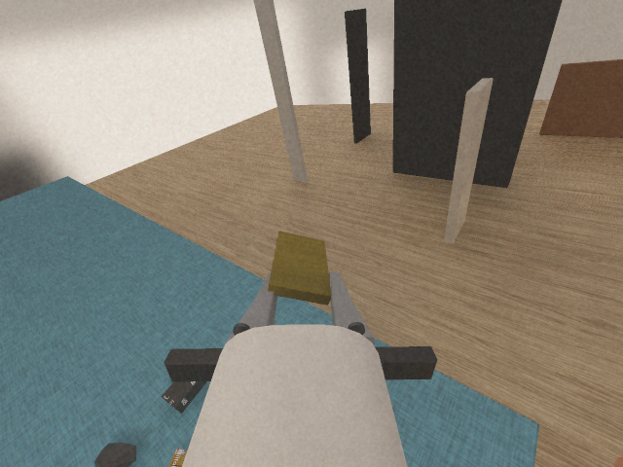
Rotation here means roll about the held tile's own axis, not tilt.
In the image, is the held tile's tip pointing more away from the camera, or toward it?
Away
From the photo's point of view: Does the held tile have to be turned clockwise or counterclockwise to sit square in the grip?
Counterclockwise
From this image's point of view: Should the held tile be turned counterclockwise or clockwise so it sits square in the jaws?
Counterclockwise
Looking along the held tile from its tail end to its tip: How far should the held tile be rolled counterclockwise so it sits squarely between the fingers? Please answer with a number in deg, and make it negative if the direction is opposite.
15
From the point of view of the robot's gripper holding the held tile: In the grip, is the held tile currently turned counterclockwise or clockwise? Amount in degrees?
15° clockwise
